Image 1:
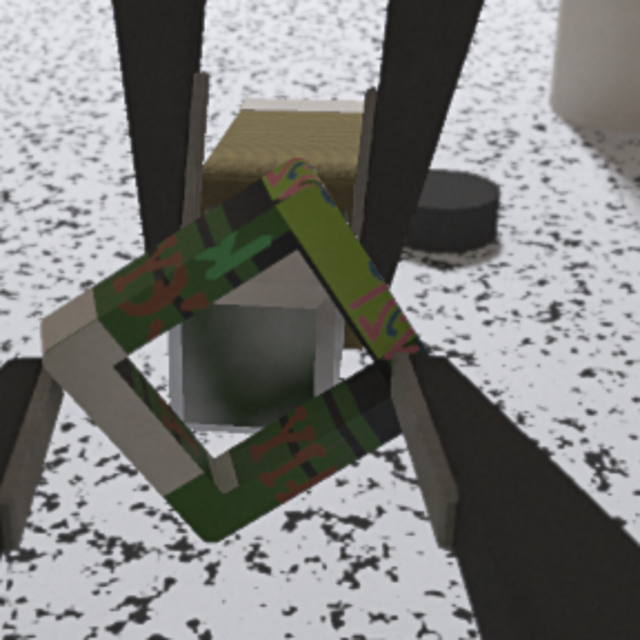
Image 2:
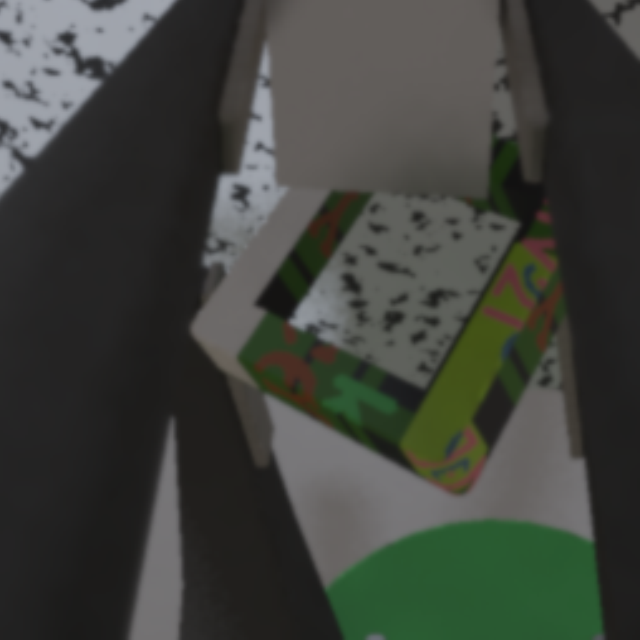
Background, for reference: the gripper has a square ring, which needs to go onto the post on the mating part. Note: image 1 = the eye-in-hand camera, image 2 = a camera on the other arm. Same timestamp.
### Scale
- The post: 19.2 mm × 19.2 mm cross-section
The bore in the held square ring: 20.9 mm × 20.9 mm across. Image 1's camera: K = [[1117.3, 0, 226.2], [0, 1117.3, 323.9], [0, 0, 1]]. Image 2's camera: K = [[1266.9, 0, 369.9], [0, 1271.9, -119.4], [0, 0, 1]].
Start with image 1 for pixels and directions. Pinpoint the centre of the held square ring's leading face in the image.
(246, 345)
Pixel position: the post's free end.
(247, 367)
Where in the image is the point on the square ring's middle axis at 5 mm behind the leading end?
(255, 372)
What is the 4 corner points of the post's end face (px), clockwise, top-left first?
(180, 302), (316, 308), (313, 431), (183, 422)
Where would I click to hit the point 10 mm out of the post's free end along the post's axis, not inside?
(235, 407)
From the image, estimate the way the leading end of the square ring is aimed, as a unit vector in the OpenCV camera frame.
[-0.18, -0.52, 0.84]
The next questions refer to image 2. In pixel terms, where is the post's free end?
(388, 135)
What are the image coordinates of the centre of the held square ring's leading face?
(393, 251)
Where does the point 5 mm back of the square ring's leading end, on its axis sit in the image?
(409, 279)
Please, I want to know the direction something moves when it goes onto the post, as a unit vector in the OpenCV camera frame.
[0.00, -0.85, -0.52]
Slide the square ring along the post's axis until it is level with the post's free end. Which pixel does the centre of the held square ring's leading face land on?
(393, 185)
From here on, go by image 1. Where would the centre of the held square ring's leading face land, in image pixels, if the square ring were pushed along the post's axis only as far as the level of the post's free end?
(256, 314)
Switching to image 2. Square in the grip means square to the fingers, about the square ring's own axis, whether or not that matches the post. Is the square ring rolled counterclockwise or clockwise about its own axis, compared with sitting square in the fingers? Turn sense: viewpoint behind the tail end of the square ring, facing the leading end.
Counterclockwise
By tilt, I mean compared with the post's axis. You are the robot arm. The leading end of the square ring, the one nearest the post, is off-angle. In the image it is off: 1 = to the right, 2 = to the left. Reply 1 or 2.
2
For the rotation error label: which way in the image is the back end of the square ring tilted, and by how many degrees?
Right, 19.2°
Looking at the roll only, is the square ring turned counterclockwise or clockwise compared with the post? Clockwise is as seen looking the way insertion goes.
Counterclockwise
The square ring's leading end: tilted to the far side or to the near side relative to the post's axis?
Near side
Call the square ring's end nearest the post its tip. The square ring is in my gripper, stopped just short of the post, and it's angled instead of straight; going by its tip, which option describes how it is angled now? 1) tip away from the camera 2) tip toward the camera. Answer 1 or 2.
2
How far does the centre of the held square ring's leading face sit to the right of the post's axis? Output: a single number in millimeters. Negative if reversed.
0.5
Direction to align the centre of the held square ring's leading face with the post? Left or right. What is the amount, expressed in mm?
0.5 mm left
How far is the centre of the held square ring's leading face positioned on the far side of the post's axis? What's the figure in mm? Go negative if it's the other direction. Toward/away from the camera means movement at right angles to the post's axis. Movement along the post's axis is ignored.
-6.6
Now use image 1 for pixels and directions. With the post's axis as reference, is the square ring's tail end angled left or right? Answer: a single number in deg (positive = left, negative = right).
-20.6
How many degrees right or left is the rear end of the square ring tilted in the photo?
20.6° right.
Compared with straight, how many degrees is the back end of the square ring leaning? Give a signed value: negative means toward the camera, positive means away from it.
+3.9°
